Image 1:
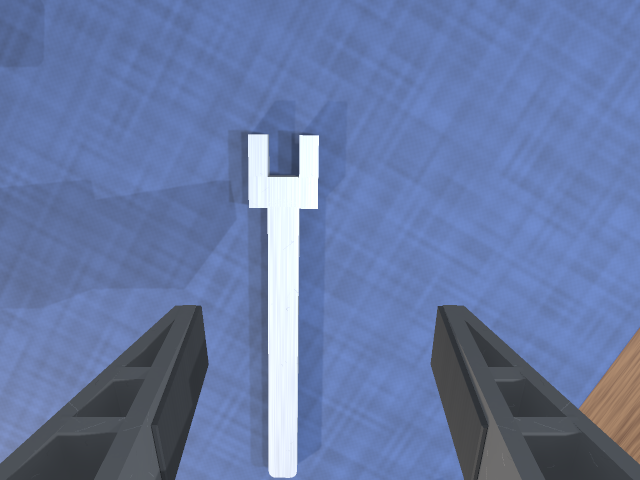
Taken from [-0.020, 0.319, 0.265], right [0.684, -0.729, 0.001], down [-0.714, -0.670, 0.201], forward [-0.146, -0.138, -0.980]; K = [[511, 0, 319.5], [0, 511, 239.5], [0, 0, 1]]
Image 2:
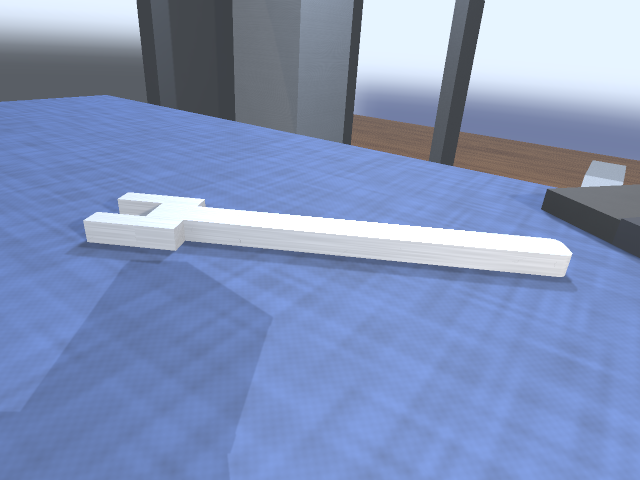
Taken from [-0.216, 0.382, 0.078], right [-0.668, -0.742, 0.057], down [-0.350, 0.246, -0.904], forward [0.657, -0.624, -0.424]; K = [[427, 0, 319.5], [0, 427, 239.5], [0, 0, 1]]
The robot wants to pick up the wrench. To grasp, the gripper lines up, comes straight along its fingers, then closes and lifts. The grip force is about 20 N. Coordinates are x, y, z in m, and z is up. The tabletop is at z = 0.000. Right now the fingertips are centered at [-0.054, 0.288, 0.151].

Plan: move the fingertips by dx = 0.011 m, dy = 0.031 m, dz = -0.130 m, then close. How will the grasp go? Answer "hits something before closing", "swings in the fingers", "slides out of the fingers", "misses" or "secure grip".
misses

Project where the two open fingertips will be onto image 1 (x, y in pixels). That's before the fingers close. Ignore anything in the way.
[231, 172] and [345, 172]

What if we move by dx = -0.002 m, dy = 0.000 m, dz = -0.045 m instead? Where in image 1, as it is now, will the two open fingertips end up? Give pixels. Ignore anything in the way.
[232, 285] and [399, 285]

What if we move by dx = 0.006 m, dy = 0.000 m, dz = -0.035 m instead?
[243, 277] and [422, 278]
